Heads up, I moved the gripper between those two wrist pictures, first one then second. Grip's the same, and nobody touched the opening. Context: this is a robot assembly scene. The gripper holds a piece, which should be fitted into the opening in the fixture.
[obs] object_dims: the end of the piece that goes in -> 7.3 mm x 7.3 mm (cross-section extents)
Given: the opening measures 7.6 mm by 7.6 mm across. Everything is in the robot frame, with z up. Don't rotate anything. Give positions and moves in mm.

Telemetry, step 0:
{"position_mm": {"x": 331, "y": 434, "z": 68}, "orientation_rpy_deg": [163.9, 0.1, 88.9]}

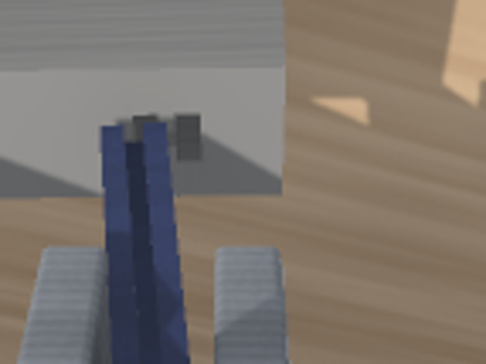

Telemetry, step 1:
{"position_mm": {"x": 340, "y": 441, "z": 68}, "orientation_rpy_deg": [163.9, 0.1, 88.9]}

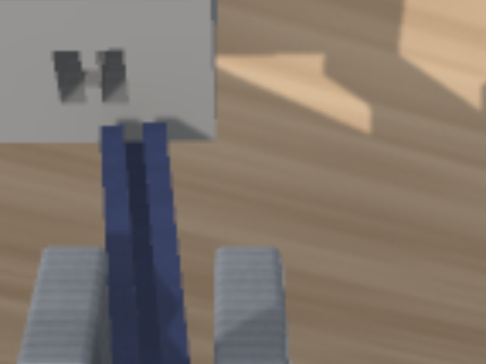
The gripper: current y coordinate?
441
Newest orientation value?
[163.9, 0.1, 88.9]
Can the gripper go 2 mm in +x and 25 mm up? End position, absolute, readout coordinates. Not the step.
{"x": 342, "y": 441, "z": 93}
